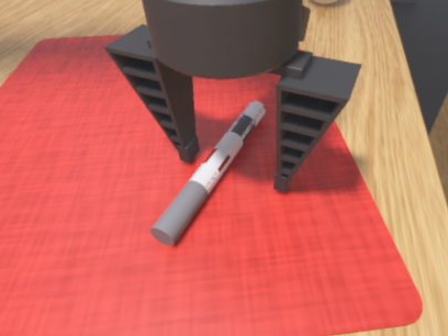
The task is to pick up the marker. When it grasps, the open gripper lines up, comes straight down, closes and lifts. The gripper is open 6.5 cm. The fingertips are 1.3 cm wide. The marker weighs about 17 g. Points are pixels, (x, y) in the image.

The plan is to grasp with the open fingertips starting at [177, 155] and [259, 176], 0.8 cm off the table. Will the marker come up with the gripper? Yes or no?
Yes
